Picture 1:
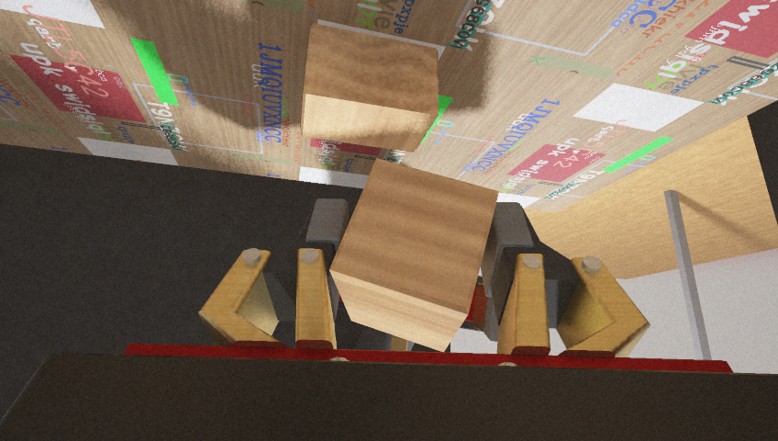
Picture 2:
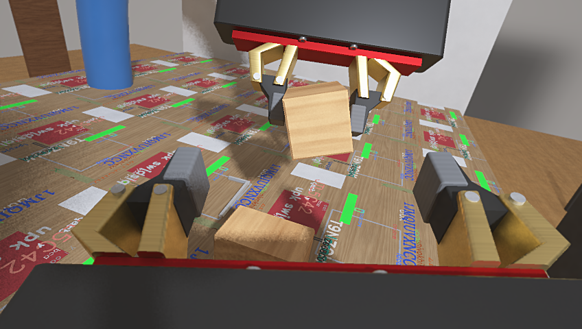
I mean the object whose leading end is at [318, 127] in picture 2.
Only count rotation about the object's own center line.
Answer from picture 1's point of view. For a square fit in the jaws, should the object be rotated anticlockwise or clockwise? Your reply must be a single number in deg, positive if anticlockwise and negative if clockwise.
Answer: 17
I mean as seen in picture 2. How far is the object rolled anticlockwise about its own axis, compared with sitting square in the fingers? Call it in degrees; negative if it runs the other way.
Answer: 17
